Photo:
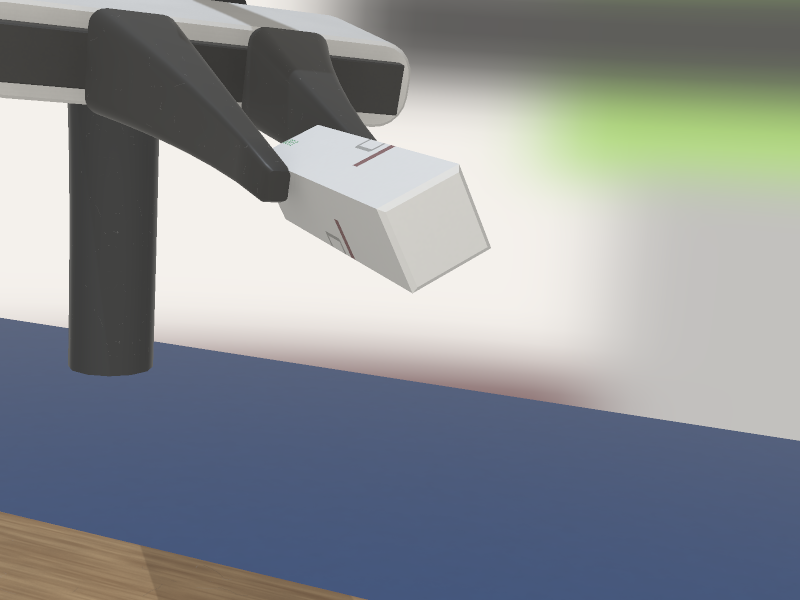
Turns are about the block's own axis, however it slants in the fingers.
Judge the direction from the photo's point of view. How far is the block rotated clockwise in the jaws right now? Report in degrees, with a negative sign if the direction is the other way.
-30
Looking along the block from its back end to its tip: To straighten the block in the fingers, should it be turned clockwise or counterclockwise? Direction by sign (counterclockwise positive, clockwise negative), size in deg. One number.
30
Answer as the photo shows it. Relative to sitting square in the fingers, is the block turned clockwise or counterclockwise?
Counterclockwise
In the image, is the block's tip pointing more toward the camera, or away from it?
Toward
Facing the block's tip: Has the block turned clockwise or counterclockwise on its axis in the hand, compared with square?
Counterclockwise
